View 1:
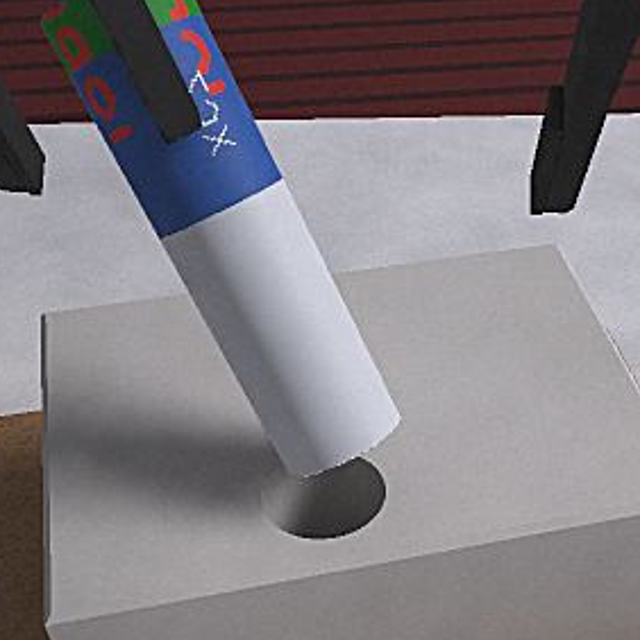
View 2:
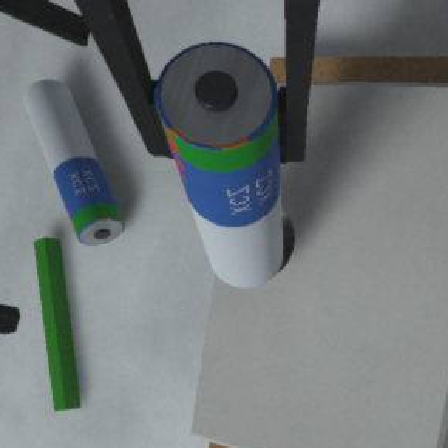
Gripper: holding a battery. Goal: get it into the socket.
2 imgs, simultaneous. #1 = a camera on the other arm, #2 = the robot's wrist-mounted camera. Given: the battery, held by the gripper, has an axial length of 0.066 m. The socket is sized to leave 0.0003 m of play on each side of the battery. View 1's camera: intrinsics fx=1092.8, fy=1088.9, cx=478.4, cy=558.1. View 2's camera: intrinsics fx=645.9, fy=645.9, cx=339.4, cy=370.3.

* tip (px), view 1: (345, 445)
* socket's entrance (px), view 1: (323, 493)
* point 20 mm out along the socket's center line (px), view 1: (310, 391)
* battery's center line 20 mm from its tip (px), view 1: (280, 321)
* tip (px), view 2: (246, 253)
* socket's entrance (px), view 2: (263, 241)
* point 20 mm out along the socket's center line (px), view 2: (215, 228)
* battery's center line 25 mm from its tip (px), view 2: (238, 209)
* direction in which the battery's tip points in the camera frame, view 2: [-0.07, 0.19, 0.98]
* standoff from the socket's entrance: 8 mm
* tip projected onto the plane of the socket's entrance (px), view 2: (264, 257)
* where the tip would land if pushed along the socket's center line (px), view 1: (348, 484)
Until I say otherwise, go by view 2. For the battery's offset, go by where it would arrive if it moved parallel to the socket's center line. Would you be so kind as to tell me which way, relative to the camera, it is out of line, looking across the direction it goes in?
Toward the camera
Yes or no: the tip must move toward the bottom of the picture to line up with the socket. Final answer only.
no
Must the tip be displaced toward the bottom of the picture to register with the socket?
no
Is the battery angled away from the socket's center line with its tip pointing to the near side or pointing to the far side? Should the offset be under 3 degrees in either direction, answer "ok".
far side
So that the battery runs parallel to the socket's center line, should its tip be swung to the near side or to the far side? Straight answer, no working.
near side
